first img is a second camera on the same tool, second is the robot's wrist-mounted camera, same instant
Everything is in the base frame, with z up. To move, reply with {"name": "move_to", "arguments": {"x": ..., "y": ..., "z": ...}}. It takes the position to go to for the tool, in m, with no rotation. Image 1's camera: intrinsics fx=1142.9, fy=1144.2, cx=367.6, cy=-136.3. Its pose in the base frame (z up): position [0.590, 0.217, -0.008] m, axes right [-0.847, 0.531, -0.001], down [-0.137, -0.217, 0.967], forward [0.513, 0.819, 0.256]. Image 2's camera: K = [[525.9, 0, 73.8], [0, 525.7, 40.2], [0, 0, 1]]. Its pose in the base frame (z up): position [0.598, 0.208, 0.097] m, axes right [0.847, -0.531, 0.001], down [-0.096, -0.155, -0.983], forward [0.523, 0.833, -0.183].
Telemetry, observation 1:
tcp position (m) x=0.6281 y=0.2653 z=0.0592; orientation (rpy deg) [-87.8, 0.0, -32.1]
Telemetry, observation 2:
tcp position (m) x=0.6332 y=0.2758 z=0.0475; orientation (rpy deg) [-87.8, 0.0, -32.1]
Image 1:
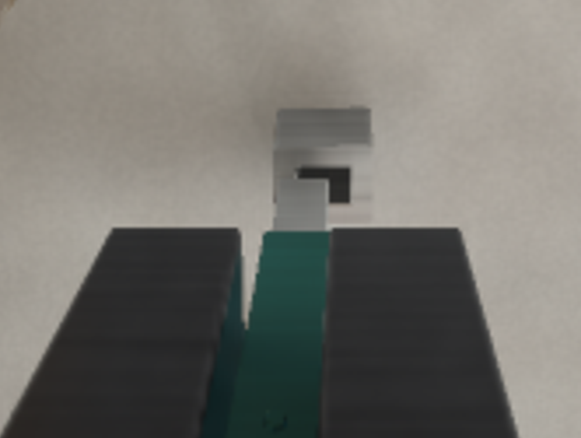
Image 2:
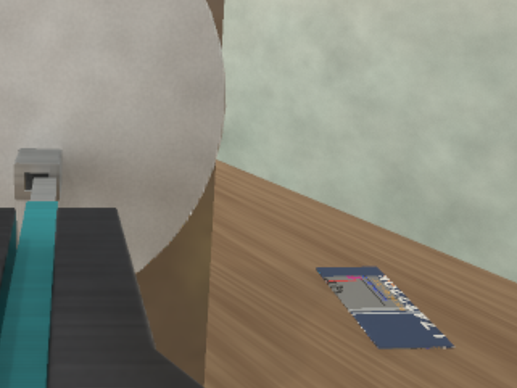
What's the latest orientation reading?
[-87.8, 0.0, -32.1]
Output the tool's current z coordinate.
0.0475 m
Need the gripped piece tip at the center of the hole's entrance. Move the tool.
{"name": "move_to", "arguments": {"x": 0.6324, "y": 0.2778, "z": 0.0475}}
